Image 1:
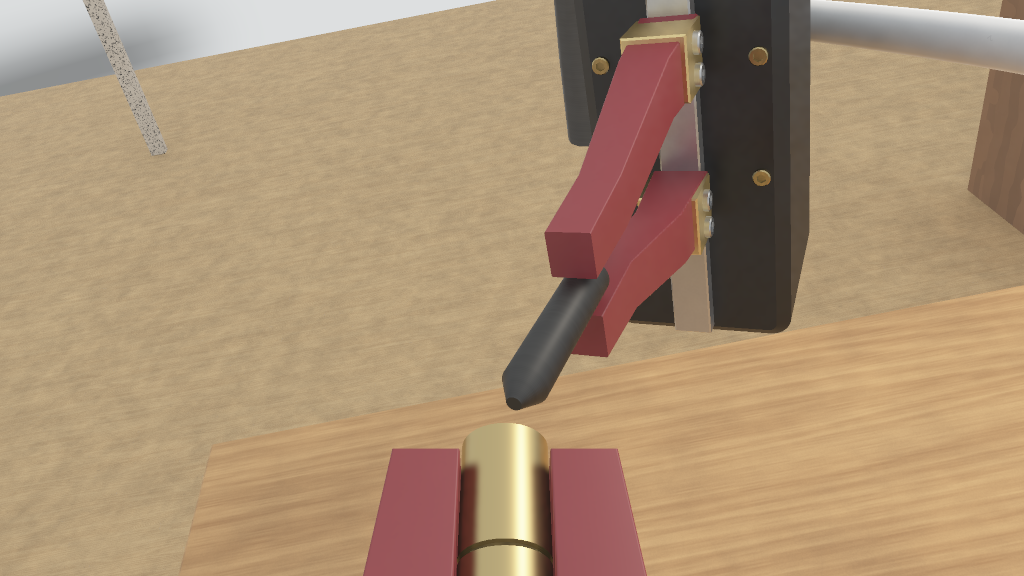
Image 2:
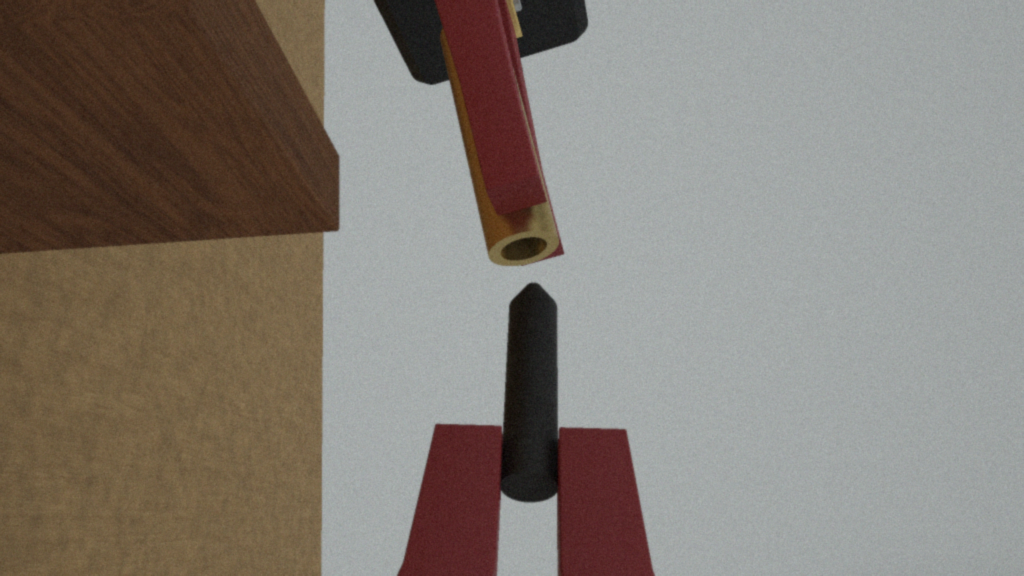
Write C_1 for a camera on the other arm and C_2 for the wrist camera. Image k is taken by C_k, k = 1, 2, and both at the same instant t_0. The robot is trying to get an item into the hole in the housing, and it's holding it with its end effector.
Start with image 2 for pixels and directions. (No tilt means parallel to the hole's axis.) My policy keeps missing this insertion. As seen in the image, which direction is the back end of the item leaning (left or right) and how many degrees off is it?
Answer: Left, 11 degrees
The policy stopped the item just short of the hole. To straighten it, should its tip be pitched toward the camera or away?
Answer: Its tip should be pitched toward the camera.
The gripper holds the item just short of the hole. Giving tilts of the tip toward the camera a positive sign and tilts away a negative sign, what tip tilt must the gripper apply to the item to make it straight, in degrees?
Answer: +22°
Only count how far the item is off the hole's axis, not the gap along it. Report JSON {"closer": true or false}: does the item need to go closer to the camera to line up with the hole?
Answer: {"closer": false}
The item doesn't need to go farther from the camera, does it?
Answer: Yes, it does.
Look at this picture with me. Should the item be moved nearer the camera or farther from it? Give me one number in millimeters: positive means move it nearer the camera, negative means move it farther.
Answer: -1.4 mm
